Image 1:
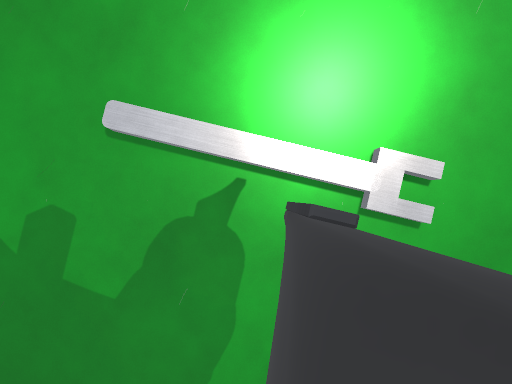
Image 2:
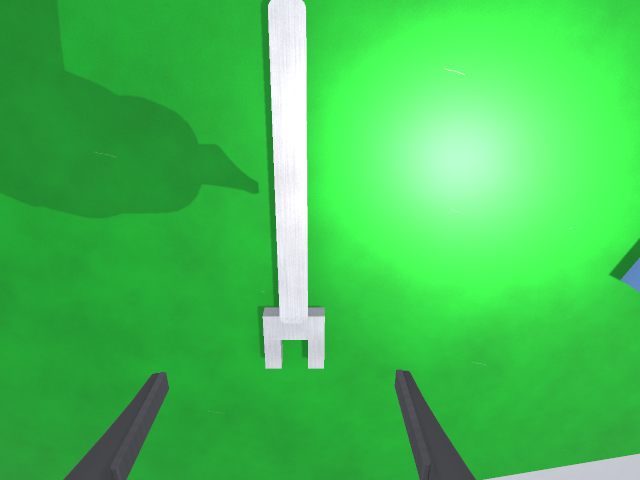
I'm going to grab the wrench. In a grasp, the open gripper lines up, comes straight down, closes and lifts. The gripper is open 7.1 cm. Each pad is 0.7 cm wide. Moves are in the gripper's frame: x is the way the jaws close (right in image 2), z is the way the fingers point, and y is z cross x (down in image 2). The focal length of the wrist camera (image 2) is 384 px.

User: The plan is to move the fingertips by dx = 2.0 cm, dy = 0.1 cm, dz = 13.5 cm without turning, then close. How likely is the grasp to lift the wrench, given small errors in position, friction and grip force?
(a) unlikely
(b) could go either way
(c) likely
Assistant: b

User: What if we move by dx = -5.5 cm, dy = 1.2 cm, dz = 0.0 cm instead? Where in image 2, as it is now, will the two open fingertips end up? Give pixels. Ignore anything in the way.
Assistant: (0, 410) and (222, 408)

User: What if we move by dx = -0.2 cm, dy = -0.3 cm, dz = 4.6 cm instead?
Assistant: (199, 296) and (368, 294)

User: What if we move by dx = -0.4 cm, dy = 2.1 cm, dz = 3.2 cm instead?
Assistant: (193, 366) and (366, 364)

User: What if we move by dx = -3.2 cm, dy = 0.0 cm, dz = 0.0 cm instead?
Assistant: (63, 381) and (292, 378)

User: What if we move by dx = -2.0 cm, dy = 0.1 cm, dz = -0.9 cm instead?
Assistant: (87, 404) and (332, 401)

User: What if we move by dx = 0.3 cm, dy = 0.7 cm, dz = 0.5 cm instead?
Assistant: (185, 387) and (399, 384)
